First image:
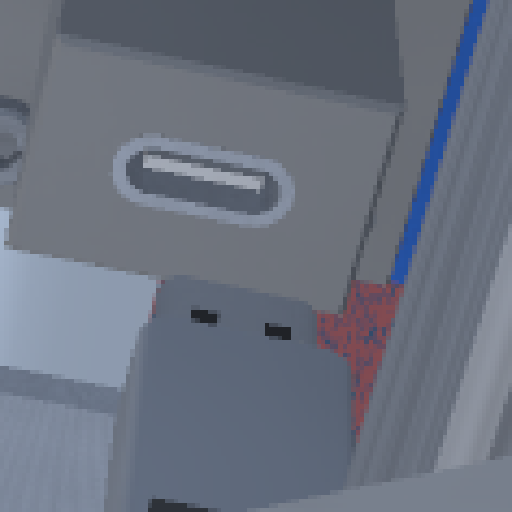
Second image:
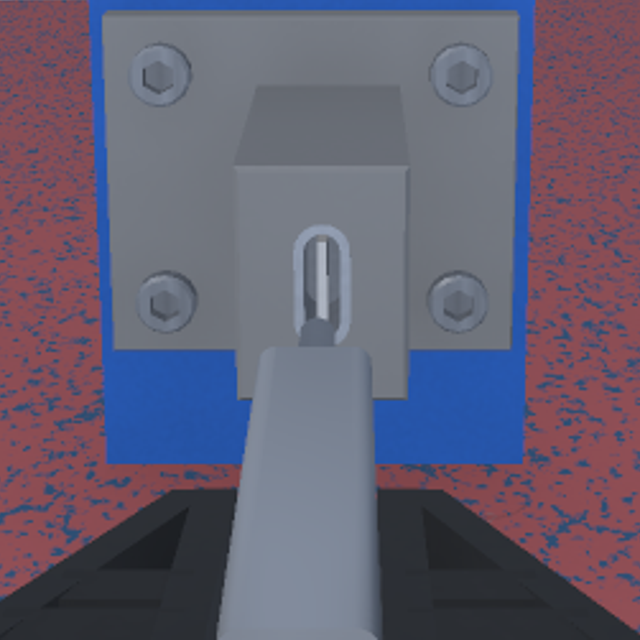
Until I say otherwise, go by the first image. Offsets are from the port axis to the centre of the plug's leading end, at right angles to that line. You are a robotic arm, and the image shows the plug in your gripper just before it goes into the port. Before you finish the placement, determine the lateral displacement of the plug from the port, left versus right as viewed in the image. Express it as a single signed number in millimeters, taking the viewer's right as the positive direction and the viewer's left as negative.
+2.0 mm
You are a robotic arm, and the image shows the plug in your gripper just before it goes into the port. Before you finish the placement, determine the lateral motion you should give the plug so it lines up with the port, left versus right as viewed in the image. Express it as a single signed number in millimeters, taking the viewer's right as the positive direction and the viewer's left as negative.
-2.0 mm
